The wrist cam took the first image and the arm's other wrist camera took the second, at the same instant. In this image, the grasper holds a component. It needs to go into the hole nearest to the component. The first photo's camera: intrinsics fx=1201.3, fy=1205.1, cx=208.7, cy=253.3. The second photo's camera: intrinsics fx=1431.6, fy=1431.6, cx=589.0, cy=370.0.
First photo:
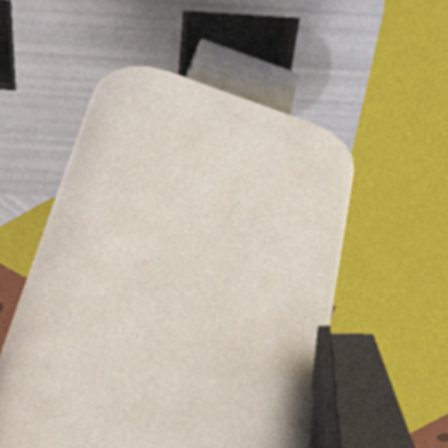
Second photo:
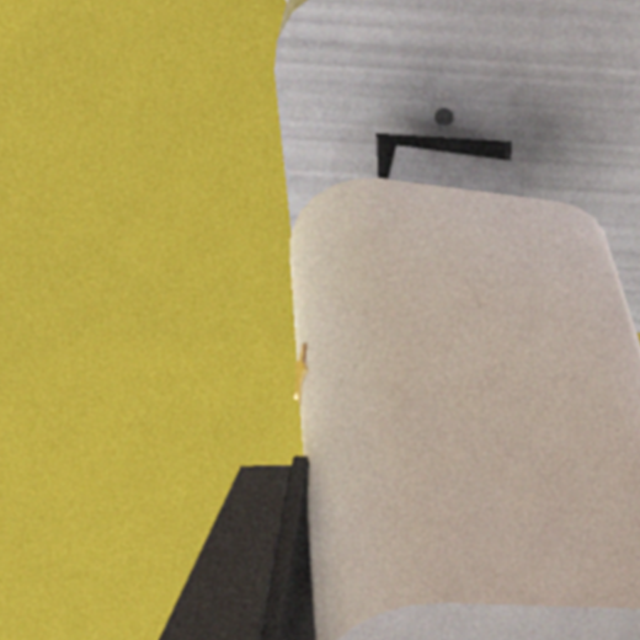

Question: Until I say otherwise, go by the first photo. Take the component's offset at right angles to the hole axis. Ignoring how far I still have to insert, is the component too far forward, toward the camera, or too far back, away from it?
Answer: It's too far back.

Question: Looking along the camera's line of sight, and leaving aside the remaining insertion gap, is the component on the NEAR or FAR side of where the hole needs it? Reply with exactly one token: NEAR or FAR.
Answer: FAR

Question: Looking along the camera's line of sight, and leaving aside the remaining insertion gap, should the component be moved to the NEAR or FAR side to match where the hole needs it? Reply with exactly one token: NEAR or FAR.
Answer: NEAR

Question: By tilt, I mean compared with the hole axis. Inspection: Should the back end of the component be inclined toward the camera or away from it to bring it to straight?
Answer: The back end should be inclined 4° toward the camera.

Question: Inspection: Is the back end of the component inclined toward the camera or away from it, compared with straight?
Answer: The back end is inclined 4° away from the camera.

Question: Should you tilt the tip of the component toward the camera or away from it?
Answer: away

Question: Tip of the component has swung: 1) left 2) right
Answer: 2

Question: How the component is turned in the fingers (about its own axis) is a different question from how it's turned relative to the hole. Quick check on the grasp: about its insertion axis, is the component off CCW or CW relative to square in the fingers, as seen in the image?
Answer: CW

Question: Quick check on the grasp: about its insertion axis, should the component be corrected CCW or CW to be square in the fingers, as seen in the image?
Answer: CCW

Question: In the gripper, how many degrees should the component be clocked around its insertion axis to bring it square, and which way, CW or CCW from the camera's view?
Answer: 17° CCW

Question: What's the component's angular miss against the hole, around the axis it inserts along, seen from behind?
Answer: 13 degrees clockwise
